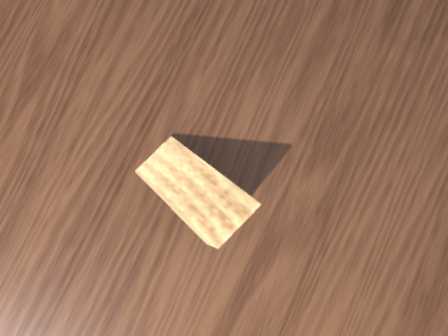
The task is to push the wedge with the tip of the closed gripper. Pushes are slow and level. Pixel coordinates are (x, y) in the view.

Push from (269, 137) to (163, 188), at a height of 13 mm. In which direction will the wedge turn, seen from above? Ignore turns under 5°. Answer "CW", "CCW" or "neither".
CCW
